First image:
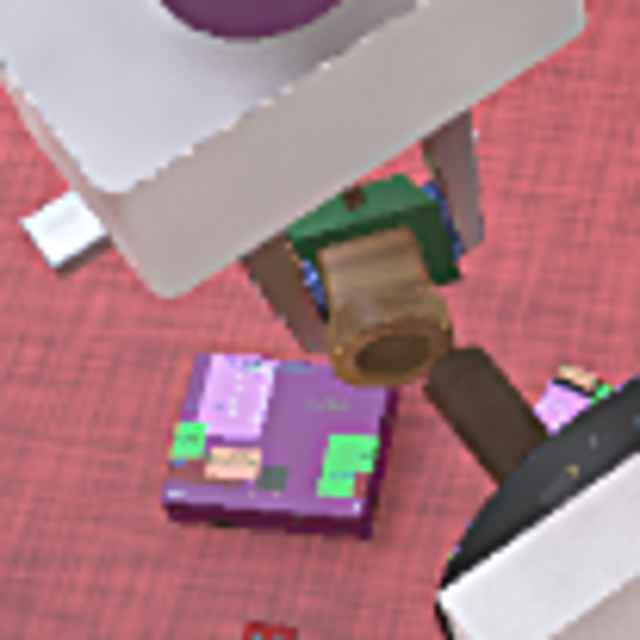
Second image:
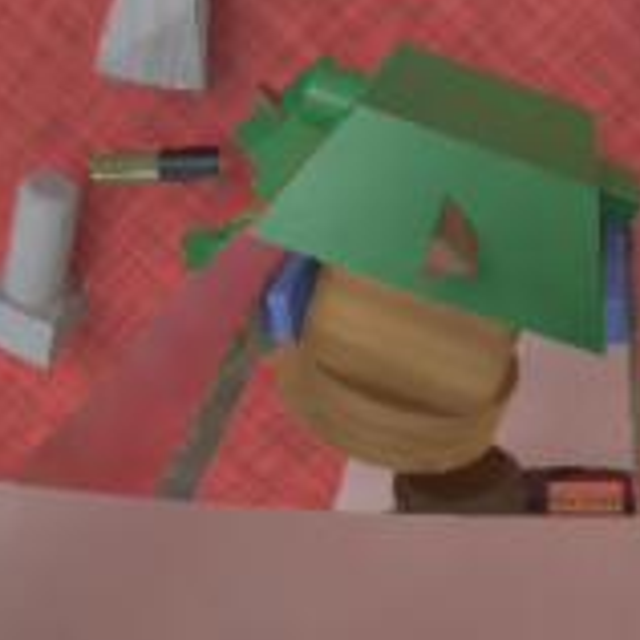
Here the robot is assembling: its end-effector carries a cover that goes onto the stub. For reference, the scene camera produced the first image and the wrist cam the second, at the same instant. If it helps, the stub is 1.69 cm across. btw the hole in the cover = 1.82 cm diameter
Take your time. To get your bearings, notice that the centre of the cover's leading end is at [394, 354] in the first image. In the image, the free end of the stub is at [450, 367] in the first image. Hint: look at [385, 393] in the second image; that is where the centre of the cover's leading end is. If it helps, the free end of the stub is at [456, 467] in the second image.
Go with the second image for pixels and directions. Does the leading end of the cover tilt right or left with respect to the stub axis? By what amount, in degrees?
21° left
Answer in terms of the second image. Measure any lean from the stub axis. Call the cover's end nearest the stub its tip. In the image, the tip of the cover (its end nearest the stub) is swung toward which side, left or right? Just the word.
left
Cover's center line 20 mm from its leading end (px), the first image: [376, 281]
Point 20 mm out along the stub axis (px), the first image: [400, 305]
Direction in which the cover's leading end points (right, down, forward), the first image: [0.28, 0.80, -0.53]
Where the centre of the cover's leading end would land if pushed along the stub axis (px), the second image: [395, 461]
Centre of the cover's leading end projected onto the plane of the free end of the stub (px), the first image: [421, 388]
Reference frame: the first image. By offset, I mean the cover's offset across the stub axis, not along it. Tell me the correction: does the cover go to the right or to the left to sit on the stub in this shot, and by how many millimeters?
To the right, 8 millimeters
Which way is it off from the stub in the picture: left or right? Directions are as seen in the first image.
Left
